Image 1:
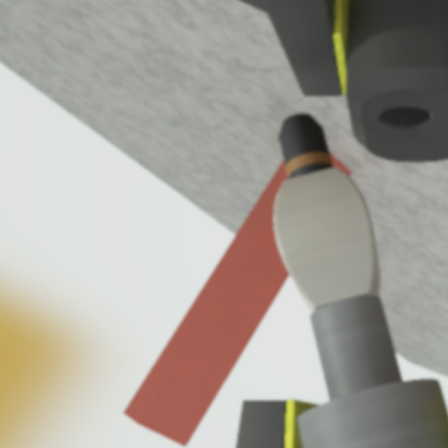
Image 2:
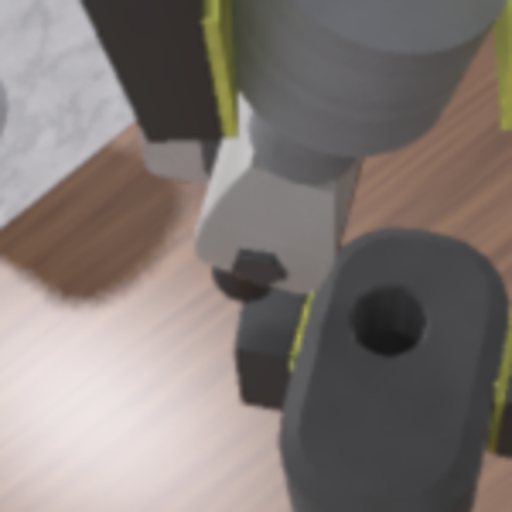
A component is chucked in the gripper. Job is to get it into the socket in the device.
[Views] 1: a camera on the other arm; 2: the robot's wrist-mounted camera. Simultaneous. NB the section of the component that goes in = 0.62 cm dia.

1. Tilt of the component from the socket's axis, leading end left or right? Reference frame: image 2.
left
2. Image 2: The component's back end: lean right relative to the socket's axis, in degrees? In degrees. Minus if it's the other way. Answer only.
16
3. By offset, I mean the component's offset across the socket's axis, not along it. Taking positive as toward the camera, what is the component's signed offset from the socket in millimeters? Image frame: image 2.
-5.4 mm
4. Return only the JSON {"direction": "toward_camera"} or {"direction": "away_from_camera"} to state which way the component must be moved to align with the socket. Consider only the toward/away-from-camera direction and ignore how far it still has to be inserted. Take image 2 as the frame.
{"direction": "toward_camera"}
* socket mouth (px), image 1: (405, 118)
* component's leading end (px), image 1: (297, 121)
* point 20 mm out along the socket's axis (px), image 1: (405, 260)
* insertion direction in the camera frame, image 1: [0.00, -0.96, 0.28]
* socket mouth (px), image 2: (388, 321)
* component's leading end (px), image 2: (240, 281)
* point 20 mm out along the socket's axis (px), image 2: (387, 221)
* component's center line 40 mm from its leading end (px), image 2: (343, 44)
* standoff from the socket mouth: 0.0007 m
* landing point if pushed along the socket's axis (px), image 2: (240, 285)
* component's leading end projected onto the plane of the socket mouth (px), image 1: (298, 116)
